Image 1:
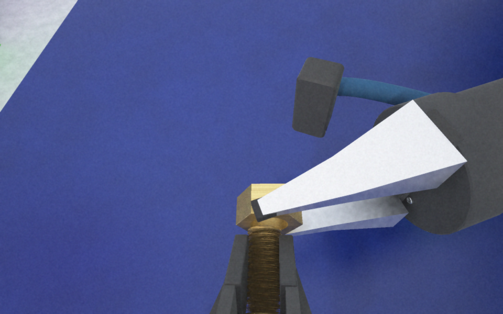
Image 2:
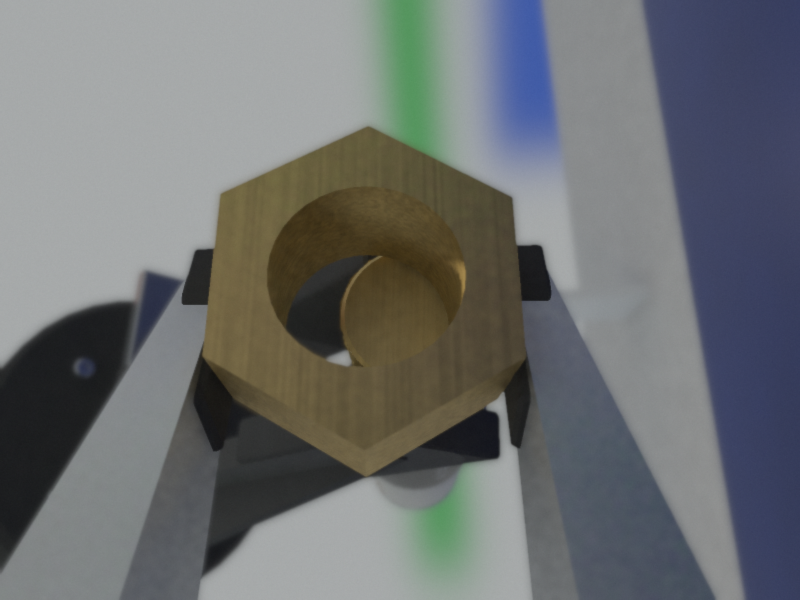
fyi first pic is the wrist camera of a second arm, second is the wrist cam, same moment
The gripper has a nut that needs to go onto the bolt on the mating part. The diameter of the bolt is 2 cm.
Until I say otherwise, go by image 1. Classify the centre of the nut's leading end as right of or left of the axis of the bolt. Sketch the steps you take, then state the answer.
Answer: Leading end at [269, 224], bolt at [264, 230]
Gap along the axis ≈ 1.2 mm
Pushed straight on, it lands at [269, 227]
Its miss has a component of 4.4 px right
Scale that way ≈ 1.79 px/mm
Offset = 4.4 / 1.79 = 2.5 mm
=> Right

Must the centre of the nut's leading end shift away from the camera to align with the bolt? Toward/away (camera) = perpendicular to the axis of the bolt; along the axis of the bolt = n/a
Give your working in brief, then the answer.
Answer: Image 1: leading end at [269, 224], bolt at [264, 230]
Image 2: leading end at [367, 328], bolt at [414, 312]
Let g be the gap along the axis, d the offset away from image 1's camera, and s the offset to the right in image 1
s ≈ 2.5 mm
In image 1 it looks 2.9 mm out along the axis: 0.96 g - 0.3 d = 2.9
In image 2 it looks -5.9 mm across the axis (right is positive): 1.0 d + 0.02 s = -5.9
Solving: g = 1.2 mm, d = -6.0 mm
=> Yes

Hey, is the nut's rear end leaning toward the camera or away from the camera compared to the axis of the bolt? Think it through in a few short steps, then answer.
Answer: Leading end at [269, 224]
10 mm back along its center line: [268, 208]
If it were straight, that would be at [269, 207]
The difference has a component of 0.4 px away from the camera
At about 0.65 px/mm, that's 0.4 / 0.65 = 0.6 mm
Its rear end leans asin(0.6 / 10) = 3° that way, so its leading end points toward the camera
=> Away
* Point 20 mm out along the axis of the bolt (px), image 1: [265, 197]
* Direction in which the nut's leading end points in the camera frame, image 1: [-0.02, 0.82, -0.57]
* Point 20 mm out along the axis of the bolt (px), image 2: [413, 245]
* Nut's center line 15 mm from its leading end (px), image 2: [366, 279]
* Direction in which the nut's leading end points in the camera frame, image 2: [-0.04, 0.39, 0.92]
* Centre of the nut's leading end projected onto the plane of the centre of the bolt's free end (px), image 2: [368, 331]

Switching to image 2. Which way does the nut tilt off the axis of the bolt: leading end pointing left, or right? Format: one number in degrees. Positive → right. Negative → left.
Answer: -3

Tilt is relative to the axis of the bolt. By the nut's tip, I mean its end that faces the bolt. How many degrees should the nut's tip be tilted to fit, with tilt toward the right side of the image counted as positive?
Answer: 3°
